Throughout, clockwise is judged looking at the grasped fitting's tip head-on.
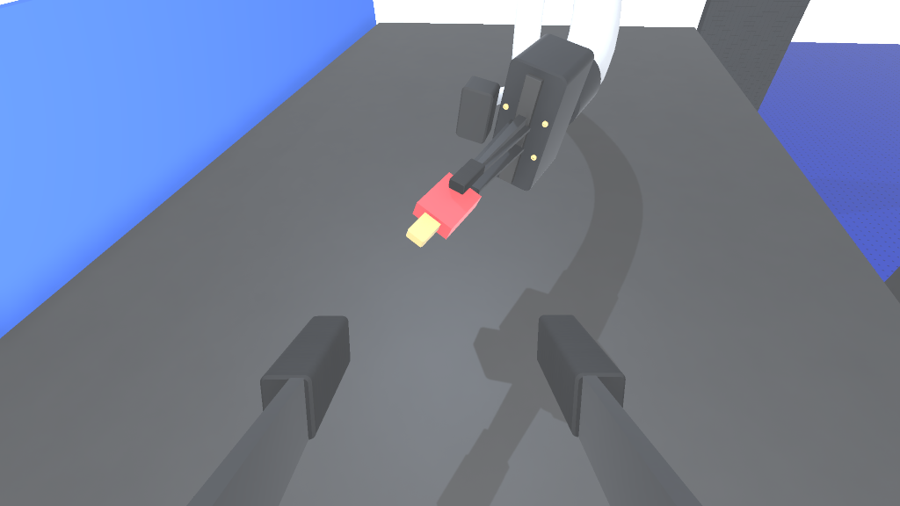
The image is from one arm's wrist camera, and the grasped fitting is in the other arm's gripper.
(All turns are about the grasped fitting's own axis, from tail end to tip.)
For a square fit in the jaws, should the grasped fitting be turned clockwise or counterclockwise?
Counterclockwise
